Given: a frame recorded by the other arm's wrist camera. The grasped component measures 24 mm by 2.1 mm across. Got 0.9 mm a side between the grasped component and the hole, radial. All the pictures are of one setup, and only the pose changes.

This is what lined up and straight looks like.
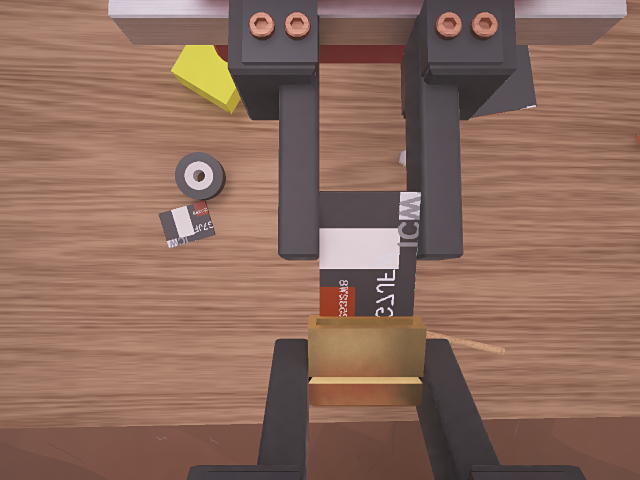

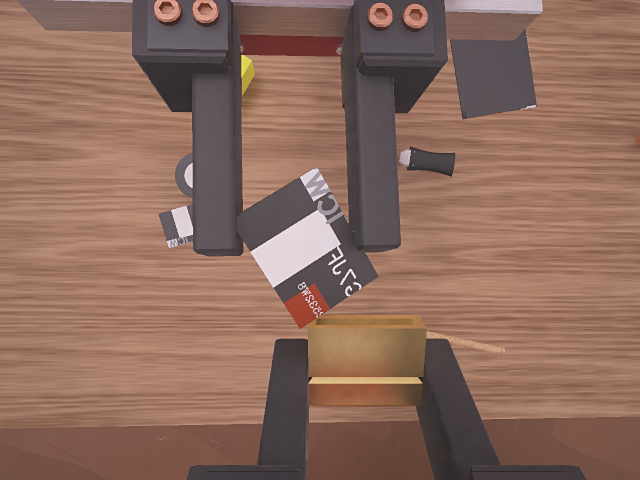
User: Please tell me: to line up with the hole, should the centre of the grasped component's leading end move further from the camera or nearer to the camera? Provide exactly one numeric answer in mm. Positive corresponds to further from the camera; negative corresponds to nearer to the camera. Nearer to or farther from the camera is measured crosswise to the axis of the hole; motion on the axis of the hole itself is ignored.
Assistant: 1.4
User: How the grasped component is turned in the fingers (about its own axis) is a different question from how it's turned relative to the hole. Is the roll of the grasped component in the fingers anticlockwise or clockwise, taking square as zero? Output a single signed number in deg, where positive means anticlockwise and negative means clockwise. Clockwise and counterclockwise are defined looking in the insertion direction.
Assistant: 10
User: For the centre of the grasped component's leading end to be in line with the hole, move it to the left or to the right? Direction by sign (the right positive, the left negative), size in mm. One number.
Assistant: 6.9
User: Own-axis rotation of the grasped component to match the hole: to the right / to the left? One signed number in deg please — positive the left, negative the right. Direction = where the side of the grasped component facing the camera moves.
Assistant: 16
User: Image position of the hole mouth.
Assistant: [365, 321]
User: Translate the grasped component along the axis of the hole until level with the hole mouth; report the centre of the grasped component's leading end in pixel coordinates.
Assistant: [338, 322]
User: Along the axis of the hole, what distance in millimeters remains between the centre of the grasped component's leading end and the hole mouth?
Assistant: 5.9 mm
